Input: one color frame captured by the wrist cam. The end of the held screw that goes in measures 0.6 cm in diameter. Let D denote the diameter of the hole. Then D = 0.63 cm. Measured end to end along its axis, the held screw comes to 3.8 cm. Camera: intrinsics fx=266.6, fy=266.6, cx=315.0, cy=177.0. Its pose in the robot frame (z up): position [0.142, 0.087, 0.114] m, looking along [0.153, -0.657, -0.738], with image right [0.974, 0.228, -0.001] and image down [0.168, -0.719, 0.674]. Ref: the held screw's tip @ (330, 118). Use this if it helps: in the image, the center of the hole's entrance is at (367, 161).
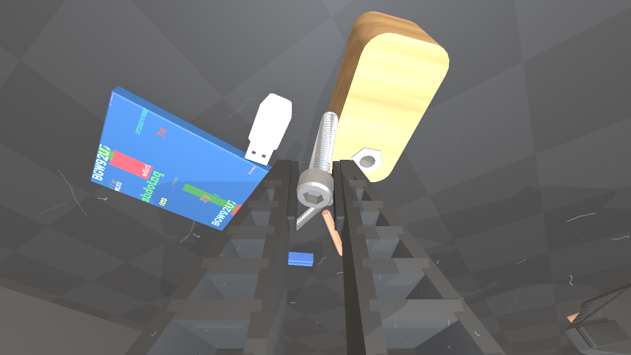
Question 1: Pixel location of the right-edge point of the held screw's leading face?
(338, 117)
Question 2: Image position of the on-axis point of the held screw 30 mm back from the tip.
(318, 174)
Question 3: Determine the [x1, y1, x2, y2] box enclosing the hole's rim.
[359, 155, 375, 167]
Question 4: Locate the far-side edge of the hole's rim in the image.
(368, 167)
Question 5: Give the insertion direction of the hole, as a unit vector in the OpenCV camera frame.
[0.00, -0.67, 0.74]
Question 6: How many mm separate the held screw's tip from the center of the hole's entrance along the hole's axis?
0.5 mm
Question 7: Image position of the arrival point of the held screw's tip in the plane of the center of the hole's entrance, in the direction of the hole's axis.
(330, 118)
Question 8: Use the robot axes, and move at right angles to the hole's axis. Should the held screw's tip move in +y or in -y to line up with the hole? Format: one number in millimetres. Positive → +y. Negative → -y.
-15.8
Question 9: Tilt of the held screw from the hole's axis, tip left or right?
Right
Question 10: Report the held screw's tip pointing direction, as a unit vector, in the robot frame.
[0.14, 0.03, -0.99]
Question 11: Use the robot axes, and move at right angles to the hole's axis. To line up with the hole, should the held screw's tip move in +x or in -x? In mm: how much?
+x, 19.9 mm
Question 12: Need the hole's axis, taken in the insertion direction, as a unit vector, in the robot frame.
[0.00, 0.00, -1.00]
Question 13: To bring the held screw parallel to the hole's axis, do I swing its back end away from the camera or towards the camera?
Away
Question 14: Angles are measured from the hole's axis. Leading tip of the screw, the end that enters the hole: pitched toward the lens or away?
Away
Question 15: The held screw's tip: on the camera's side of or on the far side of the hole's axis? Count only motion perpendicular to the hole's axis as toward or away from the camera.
Camera's side
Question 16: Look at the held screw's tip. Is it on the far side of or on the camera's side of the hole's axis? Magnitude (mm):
Camera's side, 22.9 mm
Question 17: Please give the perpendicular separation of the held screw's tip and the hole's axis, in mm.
25.4 mm
